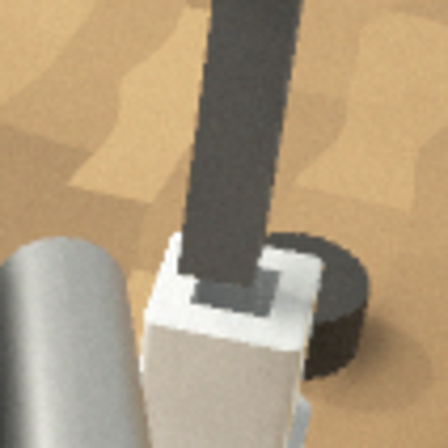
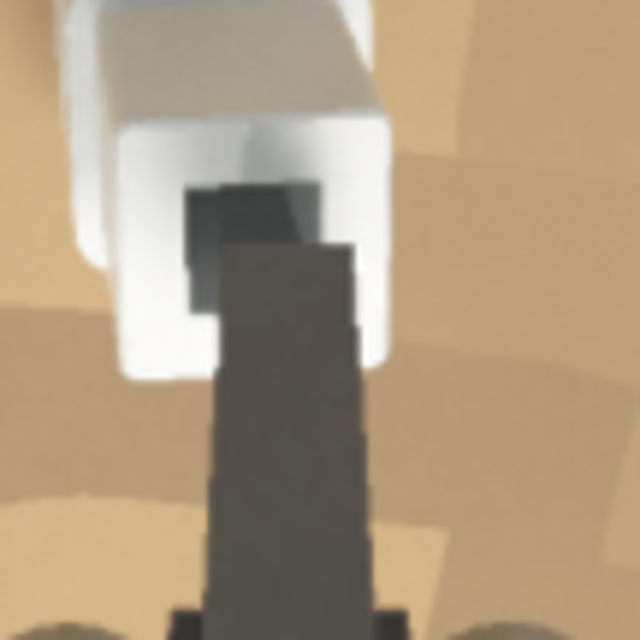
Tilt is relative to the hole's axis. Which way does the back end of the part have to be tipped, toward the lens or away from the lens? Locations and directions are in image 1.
Toward the lens

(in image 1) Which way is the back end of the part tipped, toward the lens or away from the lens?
Away from the lens

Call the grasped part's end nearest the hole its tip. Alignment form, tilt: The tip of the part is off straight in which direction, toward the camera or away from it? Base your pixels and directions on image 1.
The tip is off straight by 7° toward the camera.

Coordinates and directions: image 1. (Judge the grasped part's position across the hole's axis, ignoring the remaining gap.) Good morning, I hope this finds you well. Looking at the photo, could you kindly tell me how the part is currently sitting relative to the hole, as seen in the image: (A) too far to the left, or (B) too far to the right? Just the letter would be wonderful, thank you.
A

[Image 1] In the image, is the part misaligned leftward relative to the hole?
Yes

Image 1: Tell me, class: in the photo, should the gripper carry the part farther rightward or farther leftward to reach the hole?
It should carry it farther rightward.

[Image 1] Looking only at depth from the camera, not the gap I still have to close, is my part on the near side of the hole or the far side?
It's on the near side.

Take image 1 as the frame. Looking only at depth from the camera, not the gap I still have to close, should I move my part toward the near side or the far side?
Toward the far side.

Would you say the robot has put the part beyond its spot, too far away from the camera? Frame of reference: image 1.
No
